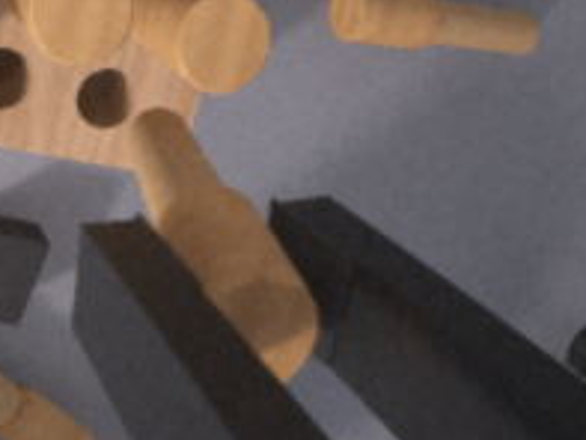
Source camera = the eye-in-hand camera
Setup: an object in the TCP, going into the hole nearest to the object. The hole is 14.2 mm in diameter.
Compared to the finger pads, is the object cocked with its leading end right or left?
Right
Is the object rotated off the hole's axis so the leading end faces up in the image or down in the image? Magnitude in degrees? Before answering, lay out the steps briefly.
Leading end at (156, 136)
50 mm back along its center line: (207, 243)
If it were straight, that would be at (252, 242)
The difference has a component of 0.3 px up in the image
At about 6.44 px/mm, that's 0.3 / 6.44 = 0.0 mm
Its back end leans asin(0.0 / 50) = 0° that way
So: 0°
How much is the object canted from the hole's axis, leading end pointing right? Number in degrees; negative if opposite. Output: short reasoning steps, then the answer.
Leading end at (156, 136)
50 mm back along its center line: (207, 243)
If it were straight, that would be at (252, 242)
The difference has a component of 43.3 px left
At about 6.24 px/mm, that's 43.3 / 6.24 = 6.9 mm
Its back end leans asin(6.9 / 50) = 8° that way, so its leading end points right
So: 8
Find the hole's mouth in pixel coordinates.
(106, 99)
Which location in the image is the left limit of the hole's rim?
(76, 98)
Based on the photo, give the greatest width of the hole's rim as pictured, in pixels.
63
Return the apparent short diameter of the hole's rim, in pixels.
57
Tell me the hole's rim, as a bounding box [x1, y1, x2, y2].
[76, 68, 135, 129]
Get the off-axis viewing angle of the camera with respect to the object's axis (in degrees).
20
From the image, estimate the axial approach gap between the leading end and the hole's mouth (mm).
28.4
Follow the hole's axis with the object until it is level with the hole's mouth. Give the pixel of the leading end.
(120, 98)
